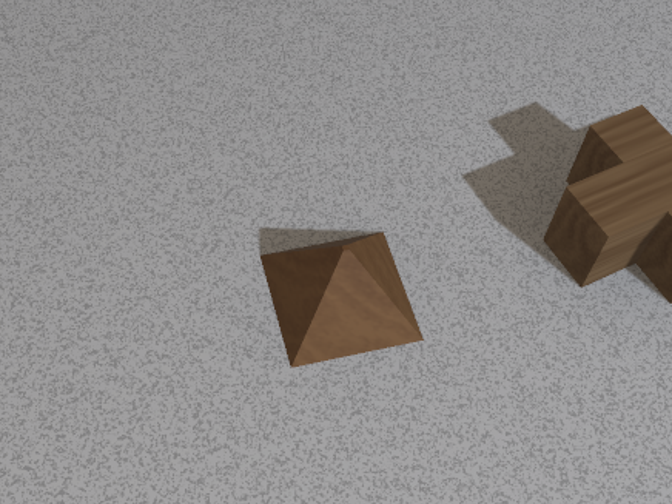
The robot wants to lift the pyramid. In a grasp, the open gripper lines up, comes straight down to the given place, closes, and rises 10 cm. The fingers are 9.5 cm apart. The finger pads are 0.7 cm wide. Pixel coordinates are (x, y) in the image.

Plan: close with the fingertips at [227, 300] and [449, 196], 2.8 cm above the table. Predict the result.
It slips out of the fingers as they lift.
